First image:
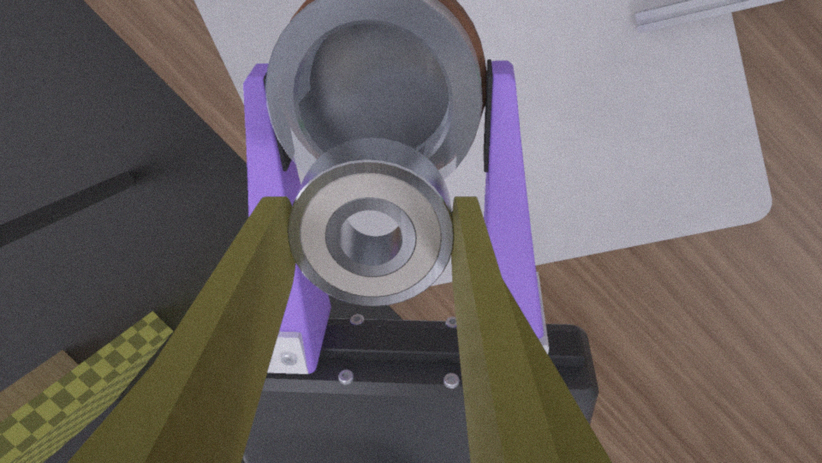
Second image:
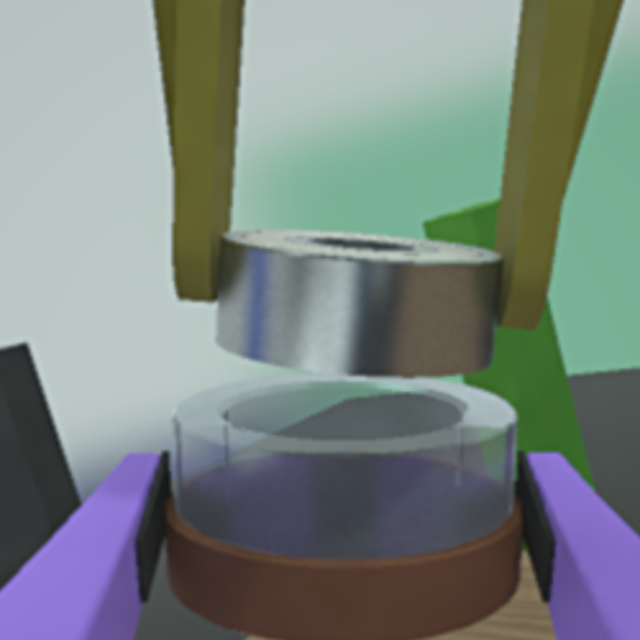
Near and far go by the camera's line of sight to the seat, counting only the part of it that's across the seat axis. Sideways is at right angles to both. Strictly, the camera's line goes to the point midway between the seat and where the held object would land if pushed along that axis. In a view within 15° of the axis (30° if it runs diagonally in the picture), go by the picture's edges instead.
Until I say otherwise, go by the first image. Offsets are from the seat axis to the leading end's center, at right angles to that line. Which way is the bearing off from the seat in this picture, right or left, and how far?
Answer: Right, 8.3 mm
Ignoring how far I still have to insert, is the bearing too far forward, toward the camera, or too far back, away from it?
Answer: It's too far back.
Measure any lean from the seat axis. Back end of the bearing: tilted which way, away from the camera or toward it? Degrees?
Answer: Toward the camera, 1.7°
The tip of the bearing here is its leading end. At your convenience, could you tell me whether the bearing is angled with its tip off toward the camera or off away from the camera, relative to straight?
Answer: Away
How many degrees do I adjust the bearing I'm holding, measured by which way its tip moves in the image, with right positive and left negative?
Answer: 3.9°
